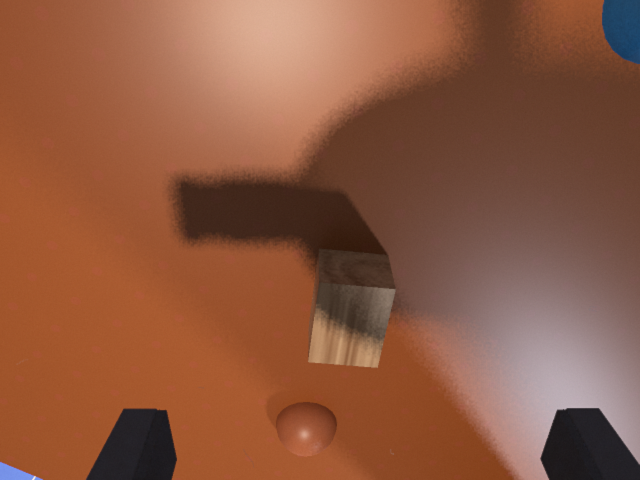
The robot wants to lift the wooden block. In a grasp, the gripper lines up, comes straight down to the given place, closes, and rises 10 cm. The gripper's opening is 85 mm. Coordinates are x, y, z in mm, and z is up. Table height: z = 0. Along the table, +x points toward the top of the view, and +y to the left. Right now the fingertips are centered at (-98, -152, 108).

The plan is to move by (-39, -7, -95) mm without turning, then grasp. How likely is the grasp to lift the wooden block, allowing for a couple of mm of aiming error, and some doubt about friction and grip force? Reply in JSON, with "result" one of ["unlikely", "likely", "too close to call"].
{"result": "likely"}
